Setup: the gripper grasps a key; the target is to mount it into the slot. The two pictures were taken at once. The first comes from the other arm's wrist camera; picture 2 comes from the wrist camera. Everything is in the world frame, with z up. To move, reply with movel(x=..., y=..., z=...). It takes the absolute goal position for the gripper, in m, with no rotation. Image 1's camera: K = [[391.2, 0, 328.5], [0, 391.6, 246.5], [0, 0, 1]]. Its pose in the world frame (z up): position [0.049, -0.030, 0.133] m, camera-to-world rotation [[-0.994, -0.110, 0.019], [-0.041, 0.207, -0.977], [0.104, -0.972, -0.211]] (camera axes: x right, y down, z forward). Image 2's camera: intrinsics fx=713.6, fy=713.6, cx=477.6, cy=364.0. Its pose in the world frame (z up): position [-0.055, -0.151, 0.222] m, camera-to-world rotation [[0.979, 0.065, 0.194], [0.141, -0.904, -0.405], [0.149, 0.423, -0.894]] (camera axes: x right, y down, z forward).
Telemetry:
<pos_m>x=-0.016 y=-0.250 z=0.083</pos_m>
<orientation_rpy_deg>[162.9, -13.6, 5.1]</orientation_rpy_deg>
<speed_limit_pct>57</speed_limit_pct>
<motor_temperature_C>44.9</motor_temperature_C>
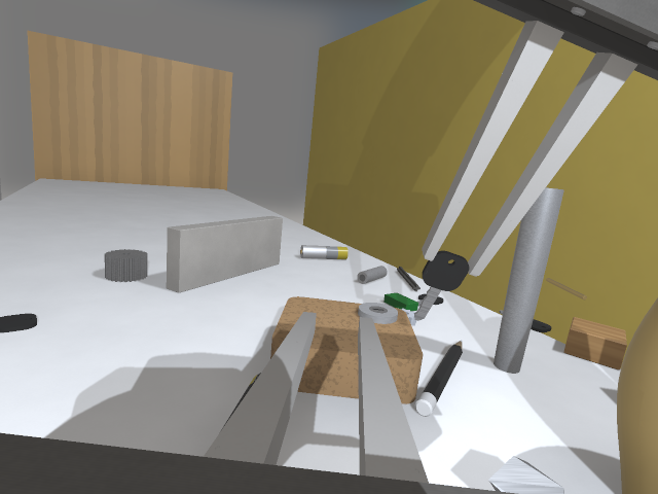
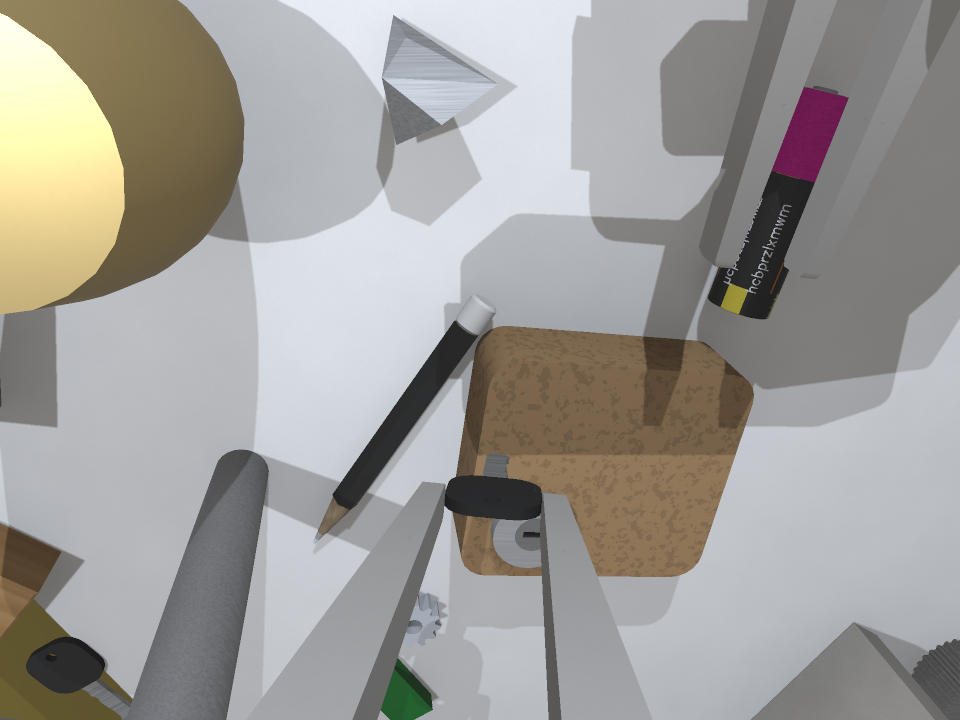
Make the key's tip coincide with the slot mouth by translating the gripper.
movel(x=0.004, y=-0.286, z=0.073)
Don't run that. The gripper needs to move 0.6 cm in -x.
movel(x=-0.022, y=-0.250, z=0.083)
